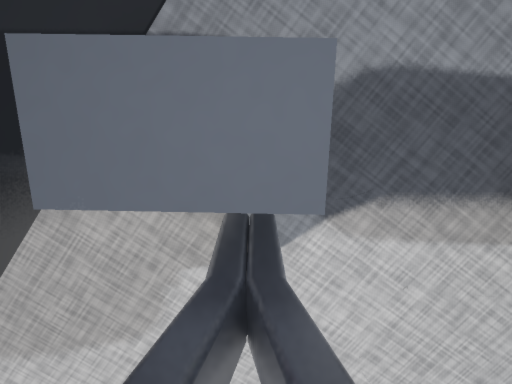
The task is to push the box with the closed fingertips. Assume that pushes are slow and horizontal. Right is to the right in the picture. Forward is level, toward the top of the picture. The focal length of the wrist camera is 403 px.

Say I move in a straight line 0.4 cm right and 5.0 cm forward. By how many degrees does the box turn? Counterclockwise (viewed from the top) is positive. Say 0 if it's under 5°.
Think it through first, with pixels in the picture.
The push goes from (249, 244) to (264, 78).
In the picture, it goes mostly up.
The center of mass is at (192, 116). Projected to the push's height, it's at (198, 111).
The push's line passes right of the center of mass.
Pushing up, right of the center of mass, turns it counterclockwise.
Answer: 49
